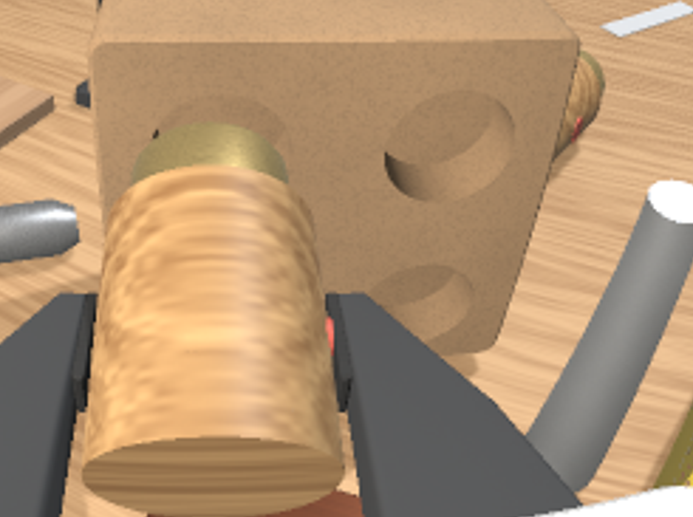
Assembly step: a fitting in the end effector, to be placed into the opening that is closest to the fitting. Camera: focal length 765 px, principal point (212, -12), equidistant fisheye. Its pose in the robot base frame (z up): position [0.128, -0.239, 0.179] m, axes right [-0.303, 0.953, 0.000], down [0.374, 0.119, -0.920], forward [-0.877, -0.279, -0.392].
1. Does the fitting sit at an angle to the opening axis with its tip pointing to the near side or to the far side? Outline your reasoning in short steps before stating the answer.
Tip at (209, 174)
50 mm back along its center line: (212, 401)
If it were straight, that would be at (208, 371)
The difference has a component of 34.4 px to the far side
At about 3.77 px/mm, that's 34.4 / 3.77 = 9.1 mm
Its back end leans asin(9.1 / 50) = 10° that way, so its tip points to the near side
So: near side

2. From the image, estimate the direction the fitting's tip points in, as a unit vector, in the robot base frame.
[-0.93, -0.31, 0.18]

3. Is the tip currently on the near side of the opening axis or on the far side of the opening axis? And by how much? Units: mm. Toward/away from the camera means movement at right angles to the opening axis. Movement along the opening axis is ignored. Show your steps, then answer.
Tip at (209, 174), opening at (221, 154)
Gap along the axis ≈ 14.2 mm
Pushed straight in, it lands at (209, 135)
Its miss has a component of 19.5 px to the near side
Scale that way ≈ 3.75 px/mm
Offset = 19.5 / 3.75 = 5.2 mm
So: near side, 5.2 mm

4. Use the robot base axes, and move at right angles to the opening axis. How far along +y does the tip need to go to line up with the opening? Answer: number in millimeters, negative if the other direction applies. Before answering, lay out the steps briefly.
Move right ≈ 2.5 mm, along [-0.30, 0.95, 0.01]
Move to the far side ≈ 5.2 mm, along [0.00, 0.01, -1.00]
y: 2.5 × 0.95 + 5.2 × 0.01 = 2.4 mm
So: +2.4

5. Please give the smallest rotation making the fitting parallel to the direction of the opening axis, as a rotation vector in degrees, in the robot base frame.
[3, -10, -1]

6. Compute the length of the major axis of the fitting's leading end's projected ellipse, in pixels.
146 px

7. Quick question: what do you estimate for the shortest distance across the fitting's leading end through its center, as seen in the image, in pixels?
98 px

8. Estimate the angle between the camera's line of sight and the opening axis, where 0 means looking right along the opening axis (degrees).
36°

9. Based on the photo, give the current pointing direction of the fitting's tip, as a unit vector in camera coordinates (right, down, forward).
[-0.01, -0.55, 0.83]
